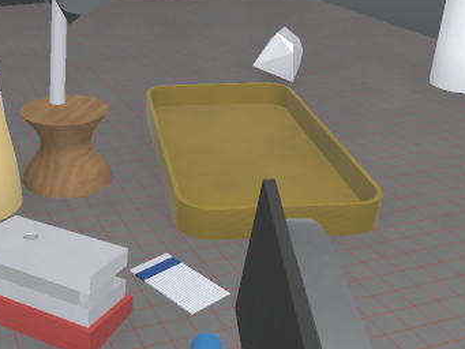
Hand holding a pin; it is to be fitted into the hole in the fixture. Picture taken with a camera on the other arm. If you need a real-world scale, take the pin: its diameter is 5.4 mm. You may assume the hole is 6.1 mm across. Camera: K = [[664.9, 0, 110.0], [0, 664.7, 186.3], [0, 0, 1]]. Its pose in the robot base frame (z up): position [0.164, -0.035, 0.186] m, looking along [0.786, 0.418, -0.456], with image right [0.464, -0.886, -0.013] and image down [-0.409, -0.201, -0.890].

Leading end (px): [57, 102]
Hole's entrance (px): [30, 236]
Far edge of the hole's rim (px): [30, 233]
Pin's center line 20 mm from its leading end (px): [58, 48]
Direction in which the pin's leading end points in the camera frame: [-0.05, 0.93, 0.35]
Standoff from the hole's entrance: 55.0 mm
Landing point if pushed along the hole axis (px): [53, 238]
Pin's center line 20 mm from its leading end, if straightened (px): [58, 48]

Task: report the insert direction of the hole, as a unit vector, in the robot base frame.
[-0.13, 0.01, -0.99]

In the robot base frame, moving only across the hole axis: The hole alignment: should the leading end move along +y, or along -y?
+y

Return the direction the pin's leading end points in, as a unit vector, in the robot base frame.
[-0.13, 0.01, -0.99]

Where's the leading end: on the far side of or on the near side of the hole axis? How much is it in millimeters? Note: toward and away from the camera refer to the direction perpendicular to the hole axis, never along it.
1.2 mm to the near side
